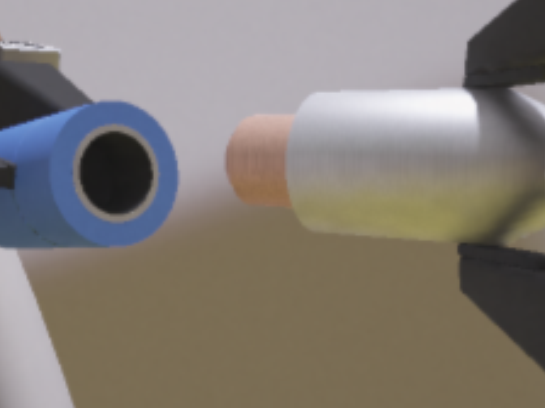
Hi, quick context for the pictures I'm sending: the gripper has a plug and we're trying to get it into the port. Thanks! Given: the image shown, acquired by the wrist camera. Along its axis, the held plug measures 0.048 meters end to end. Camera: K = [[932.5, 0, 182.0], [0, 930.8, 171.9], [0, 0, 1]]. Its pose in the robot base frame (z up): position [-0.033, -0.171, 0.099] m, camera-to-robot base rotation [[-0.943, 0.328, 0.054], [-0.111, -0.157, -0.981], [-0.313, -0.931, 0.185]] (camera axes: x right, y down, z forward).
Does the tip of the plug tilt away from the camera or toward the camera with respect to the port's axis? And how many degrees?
toward, 19 degrees

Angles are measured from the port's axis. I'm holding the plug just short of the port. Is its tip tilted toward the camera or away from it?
Toward the camera.

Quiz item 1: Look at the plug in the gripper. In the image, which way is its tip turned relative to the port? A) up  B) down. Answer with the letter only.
A

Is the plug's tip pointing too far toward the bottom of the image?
No

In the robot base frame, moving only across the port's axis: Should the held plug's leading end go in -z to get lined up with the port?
no

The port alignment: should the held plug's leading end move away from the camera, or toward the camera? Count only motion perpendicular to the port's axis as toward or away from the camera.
toward

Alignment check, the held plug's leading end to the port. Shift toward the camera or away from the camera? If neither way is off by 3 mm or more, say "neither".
toward

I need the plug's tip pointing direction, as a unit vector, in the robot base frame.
[0.78, -0.49, 0.39]

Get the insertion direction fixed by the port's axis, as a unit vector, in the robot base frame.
[0.58, -0.77, 0.25]

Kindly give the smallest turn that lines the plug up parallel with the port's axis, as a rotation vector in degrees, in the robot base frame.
[10, 2, -18]

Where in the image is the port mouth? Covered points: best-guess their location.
(116, 173)

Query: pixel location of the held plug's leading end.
(242, 160)

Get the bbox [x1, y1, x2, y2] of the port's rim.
[78, 131, 152, 215]

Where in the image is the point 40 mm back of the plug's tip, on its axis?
(497, 166)

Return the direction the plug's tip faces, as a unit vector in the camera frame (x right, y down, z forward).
[-0.80, -0.03, 0.60]

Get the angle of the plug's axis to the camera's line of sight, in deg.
57 degrees

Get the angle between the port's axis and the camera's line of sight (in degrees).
29 degrees

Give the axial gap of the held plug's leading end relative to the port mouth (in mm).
20 mm

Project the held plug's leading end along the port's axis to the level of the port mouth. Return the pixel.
(174, 170)
